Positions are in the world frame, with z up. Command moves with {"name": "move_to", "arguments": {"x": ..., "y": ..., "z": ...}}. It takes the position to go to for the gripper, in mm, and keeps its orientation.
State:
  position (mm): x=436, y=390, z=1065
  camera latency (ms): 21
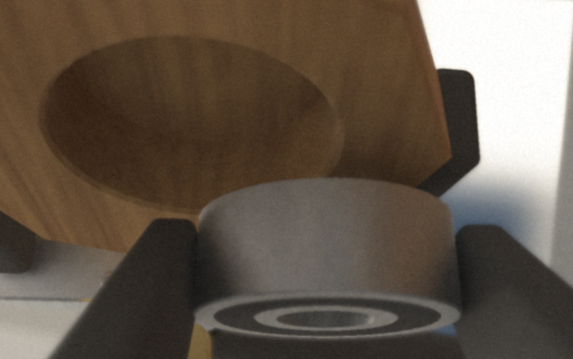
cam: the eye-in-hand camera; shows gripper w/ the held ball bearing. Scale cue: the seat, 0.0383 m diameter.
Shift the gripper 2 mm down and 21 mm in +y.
{"name": "move_to", "arguments": {"x": 436, "y": 411, "z": 1063}}
